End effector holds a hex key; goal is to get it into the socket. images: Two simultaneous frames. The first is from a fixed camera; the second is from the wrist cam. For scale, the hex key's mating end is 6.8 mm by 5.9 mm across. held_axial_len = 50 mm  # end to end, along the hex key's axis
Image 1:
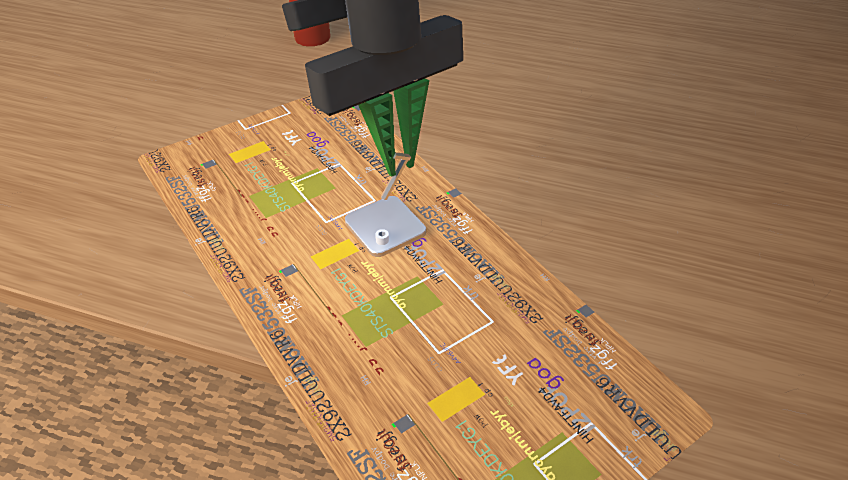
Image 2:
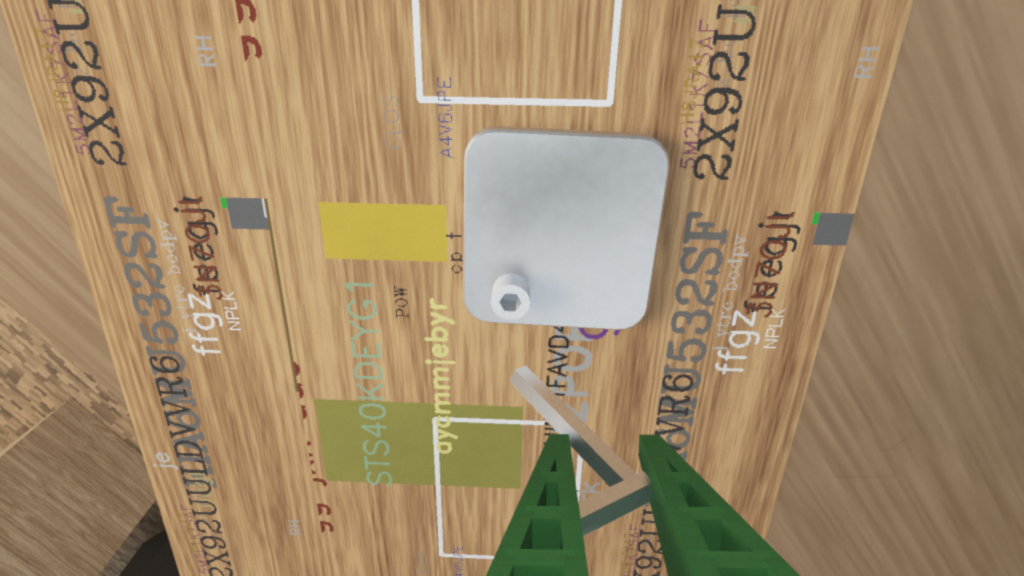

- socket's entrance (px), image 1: (382, 233)
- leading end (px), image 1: (383, 198)
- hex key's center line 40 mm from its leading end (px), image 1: (402, 162)
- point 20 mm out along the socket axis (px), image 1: (381, 219)
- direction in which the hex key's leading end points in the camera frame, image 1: [-0.46, 0.79, 0.40]
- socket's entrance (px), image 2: (510, 302)
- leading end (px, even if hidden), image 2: (519, 376)
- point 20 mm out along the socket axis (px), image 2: (507, 332)
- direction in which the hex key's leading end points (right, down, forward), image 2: [-0.49, -0.42, 0.76]
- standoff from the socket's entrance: 44 mm
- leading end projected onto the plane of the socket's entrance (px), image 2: (523, 302)
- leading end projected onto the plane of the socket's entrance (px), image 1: (385, 232)

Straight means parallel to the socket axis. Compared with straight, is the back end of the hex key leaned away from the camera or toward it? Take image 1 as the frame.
Away from the camera

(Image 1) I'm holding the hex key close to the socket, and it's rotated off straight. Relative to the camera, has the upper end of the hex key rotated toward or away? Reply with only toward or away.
away

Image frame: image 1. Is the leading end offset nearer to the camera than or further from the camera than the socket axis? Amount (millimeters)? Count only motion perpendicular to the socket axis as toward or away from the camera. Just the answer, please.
further, 2 mm

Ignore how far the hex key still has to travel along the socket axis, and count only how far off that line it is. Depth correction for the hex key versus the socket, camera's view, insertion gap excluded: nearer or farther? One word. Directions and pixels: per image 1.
nearer

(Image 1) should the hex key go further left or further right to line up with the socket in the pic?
further left

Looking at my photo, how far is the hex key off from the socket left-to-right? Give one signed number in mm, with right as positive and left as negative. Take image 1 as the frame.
+4 mm

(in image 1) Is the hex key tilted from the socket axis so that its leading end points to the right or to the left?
left

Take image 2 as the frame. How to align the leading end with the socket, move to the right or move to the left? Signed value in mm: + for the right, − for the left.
-4

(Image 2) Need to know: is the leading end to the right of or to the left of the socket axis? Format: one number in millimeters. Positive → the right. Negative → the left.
4
